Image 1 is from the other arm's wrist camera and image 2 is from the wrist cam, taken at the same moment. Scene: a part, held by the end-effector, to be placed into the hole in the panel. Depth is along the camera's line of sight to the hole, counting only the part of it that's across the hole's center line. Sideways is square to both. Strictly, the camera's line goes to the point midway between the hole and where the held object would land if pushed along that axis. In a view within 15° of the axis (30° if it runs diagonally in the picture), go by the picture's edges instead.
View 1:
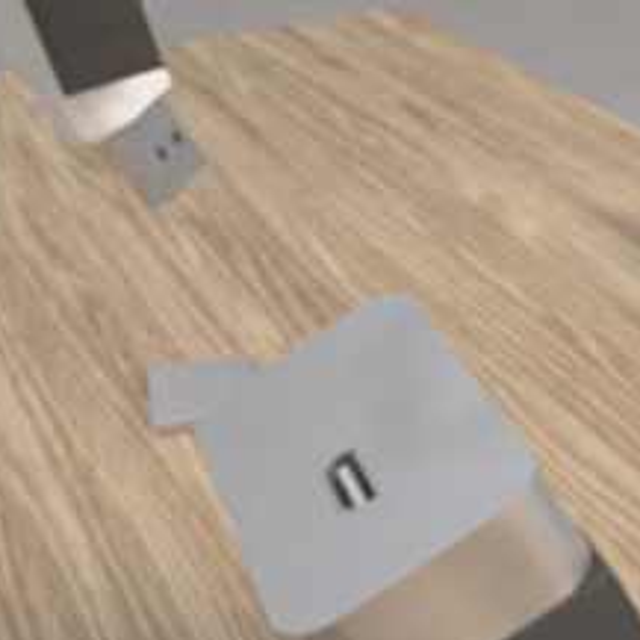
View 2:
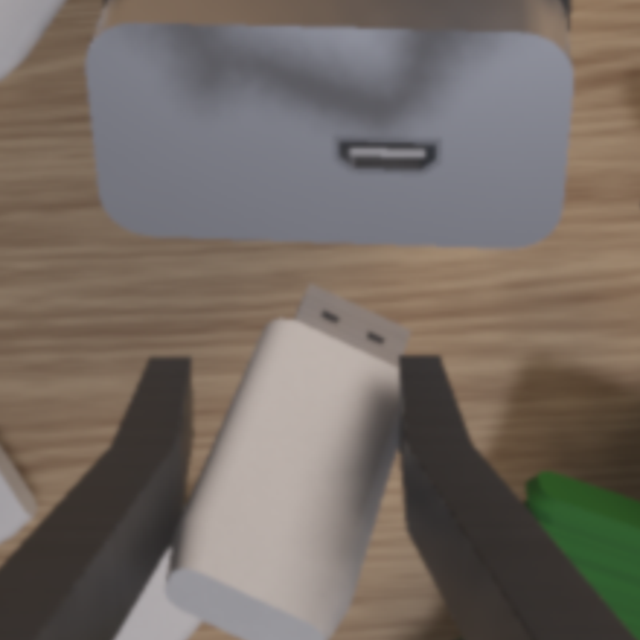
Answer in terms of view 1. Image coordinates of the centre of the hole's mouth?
(348, 481)
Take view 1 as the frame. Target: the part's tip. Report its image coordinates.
(177, 188)
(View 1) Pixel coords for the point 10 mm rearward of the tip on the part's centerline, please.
(120, 108)
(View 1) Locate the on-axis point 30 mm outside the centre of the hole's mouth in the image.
(213, 298)
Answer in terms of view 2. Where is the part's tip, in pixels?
(354, 317)
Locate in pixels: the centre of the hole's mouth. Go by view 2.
(387, 155)
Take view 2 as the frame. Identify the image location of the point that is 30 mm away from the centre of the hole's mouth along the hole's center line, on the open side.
(379, 283)
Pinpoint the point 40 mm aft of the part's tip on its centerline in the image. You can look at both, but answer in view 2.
(265, 558)
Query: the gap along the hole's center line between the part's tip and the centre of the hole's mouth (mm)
41.8 mm
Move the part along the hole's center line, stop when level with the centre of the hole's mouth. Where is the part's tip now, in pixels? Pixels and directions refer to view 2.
(370, 132)
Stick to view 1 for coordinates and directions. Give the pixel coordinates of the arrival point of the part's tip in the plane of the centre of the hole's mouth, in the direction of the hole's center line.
(369, 456)
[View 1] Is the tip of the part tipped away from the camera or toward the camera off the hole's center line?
toward
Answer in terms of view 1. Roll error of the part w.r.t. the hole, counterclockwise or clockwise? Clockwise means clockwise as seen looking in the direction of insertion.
clockwise
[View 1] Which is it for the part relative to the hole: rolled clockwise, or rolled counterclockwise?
clockwise
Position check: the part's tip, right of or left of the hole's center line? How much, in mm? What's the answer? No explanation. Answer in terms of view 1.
right, 4.2 mm
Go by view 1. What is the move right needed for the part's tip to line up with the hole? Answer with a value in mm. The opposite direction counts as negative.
-4.2
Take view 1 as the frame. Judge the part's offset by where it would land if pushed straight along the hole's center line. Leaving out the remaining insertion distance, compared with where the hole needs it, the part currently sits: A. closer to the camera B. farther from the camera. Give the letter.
B
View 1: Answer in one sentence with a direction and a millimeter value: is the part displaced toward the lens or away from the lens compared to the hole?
It is displaced 2.4 mm away from the lens.
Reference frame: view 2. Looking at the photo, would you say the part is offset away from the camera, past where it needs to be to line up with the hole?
No
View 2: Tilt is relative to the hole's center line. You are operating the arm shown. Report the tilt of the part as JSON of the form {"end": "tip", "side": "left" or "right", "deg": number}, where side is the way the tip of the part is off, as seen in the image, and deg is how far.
{"end": "tip", "side": "right", "deg": 11}
